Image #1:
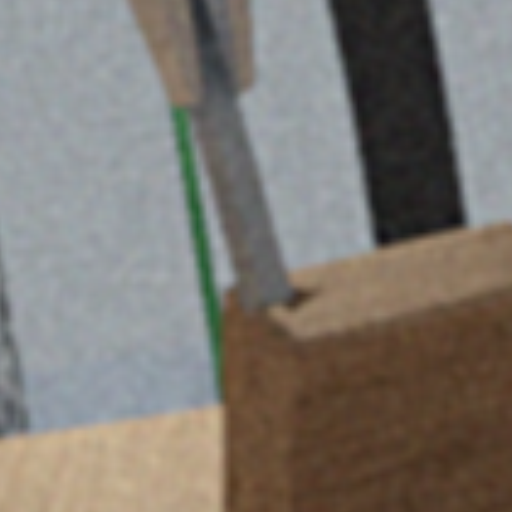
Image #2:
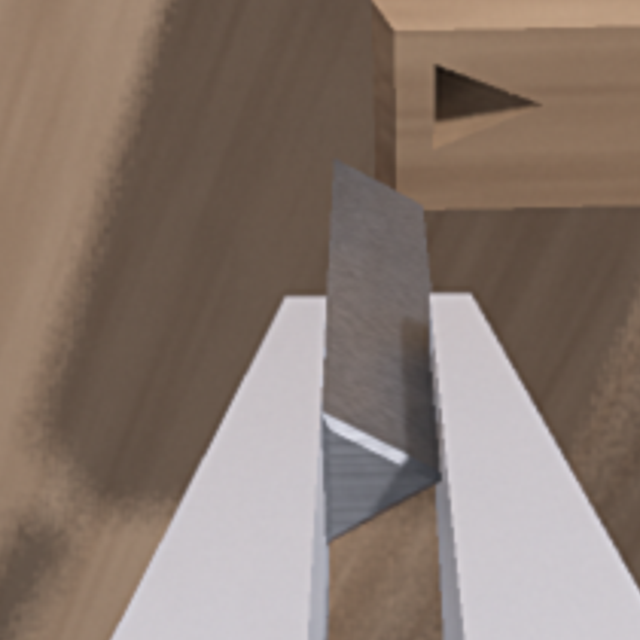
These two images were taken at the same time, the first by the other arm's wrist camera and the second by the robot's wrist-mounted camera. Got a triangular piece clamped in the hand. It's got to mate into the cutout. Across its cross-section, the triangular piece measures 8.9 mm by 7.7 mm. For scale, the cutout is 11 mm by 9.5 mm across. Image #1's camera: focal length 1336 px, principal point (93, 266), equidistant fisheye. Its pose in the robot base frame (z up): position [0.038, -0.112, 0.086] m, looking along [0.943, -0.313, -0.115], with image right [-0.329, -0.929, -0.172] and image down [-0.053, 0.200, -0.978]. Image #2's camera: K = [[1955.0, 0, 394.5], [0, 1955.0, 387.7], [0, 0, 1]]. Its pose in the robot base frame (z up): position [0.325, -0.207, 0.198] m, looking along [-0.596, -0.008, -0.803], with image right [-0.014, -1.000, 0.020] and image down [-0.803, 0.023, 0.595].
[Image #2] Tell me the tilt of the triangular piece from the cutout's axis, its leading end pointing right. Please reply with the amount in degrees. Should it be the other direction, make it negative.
-1
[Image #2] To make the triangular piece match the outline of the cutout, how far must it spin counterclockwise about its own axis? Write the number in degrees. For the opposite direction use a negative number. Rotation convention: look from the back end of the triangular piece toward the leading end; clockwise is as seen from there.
0
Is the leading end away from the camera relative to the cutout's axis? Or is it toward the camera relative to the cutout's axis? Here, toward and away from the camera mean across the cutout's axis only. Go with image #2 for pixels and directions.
away
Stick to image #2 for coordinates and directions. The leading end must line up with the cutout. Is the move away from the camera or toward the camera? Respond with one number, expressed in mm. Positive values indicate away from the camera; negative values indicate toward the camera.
-8
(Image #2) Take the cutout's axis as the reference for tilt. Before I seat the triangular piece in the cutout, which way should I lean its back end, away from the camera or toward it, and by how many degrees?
Away from the camera, by 35 degrees.
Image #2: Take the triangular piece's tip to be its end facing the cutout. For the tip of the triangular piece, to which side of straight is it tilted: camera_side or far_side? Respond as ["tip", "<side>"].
["tip", "far_side"]
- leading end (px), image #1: (268, 307)
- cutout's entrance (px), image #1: (293, 296)
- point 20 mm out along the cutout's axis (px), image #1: (294, 190)
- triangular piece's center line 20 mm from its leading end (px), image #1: (236, 191)
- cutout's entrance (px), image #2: (470, 106)
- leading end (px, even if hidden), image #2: (364, 204)
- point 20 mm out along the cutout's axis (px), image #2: (481, 293)
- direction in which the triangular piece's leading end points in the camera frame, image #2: [-0.02, -0.37, 0.93]
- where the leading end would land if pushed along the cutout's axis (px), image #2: (364, 170)
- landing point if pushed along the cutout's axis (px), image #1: (268, 328)
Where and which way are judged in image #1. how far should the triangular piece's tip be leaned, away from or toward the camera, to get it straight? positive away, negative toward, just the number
+31°
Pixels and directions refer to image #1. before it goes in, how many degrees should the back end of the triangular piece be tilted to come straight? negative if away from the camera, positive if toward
+31°
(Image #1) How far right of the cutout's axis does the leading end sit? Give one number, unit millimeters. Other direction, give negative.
-4
